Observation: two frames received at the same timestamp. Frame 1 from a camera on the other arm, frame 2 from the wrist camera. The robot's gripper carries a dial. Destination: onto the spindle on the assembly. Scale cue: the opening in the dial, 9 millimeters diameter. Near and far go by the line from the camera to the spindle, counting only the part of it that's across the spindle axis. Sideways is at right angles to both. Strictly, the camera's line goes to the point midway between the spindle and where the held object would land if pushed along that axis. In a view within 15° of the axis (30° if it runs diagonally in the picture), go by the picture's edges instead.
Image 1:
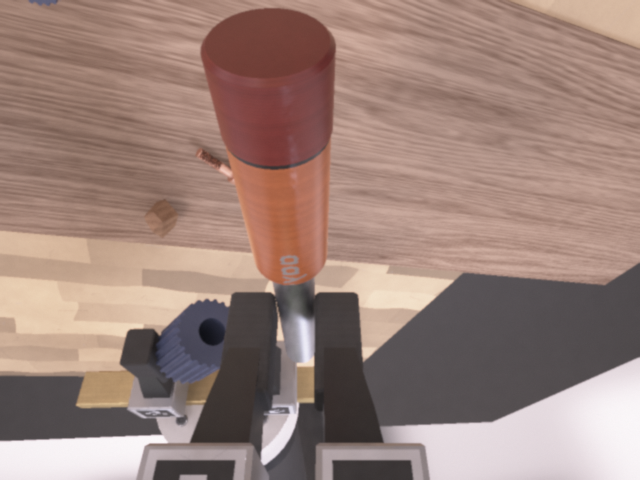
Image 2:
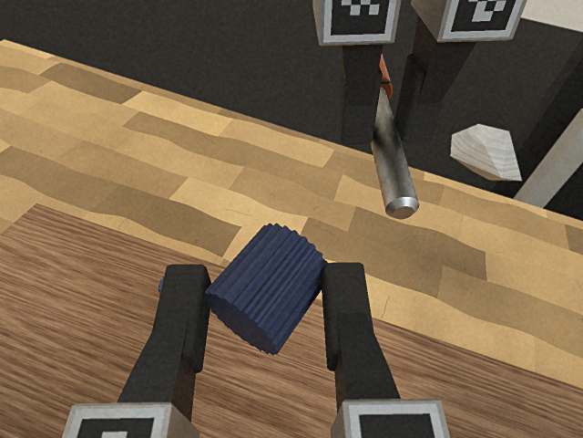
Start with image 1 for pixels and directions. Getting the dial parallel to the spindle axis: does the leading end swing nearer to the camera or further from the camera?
Further

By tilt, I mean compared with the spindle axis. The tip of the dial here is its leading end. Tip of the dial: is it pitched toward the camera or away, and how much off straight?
Toward, 16.1°

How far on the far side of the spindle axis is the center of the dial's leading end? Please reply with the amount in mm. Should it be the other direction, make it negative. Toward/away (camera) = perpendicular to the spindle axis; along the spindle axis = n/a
+19.0

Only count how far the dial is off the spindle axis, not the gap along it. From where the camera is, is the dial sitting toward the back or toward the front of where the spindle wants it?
back

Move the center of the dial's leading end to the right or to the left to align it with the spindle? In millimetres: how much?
22.9 mm right

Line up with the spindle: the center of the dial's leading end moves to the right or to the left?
Right

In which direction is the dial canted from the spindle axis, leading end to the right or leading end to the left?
Right

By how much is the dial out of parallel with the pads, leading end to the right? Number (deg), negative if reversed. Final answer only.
+34.9
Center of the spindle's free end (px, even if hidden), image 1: (301, 350)
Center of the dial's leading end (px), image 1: (212, 331)
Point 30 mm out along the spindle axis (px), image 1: (304, 378)
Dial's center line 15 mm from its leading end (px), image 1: (195, 344)
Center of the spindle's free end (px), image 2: (403, 213)
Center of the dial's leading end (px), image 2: (294, 254)
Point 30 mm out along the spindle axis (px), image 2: (431, 323)
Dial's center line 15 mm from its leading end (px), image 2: (260, 297)
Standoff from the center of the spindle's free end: 6.6 mm
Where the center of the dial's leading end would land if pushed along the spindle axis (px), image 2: (293, 234)
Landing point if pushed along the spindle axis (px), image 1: (207, 323)
